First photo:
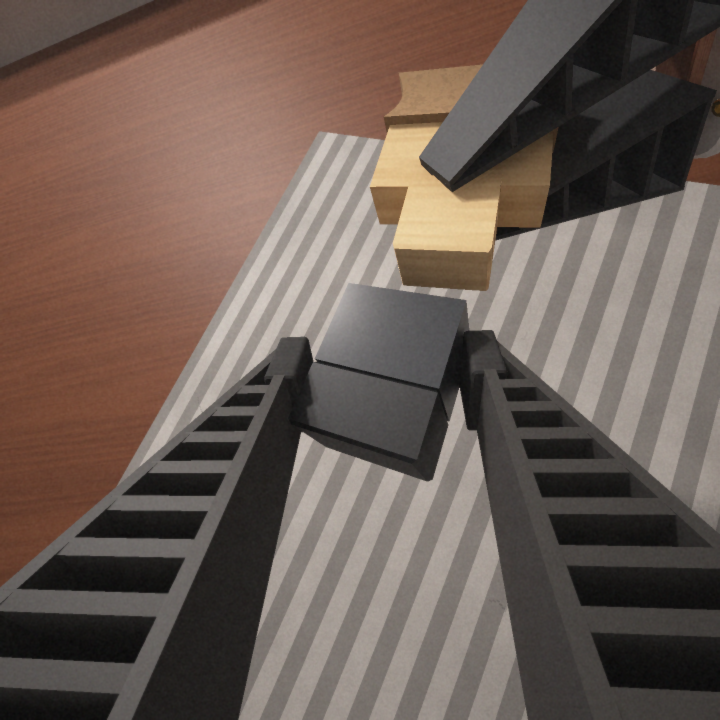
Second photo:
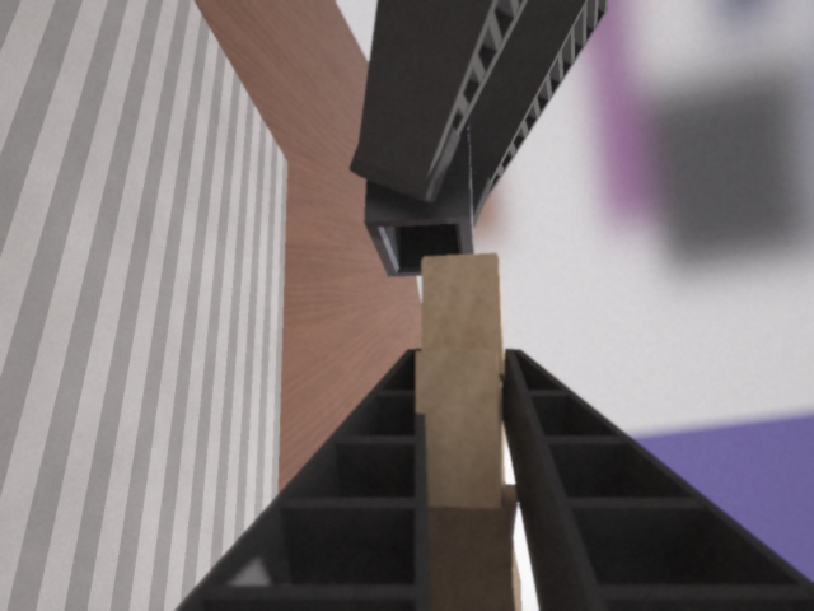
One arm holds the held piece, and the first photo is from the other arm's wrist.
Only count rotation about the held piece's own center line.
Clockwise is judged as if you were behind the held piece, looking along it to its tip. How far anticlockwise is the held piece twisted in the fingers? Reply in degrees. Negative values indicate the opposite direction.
10.3
